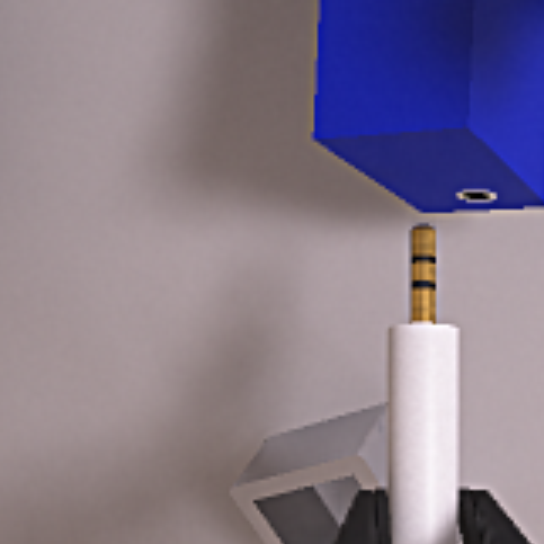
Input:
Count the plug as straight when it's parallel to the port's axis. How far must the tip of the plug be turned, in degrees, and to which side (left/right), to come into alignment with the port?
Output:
3 degrees, right
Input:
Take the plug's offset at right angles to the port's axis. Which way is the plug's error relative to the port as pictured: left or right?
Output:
Left
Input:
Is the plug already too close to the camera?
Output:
Yes
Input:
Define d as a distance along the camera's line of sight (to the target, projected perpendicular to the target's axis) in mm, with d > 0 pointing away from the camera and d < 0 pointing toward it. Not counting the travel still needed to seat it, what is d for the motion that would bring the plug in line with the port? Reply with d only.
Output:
9.1
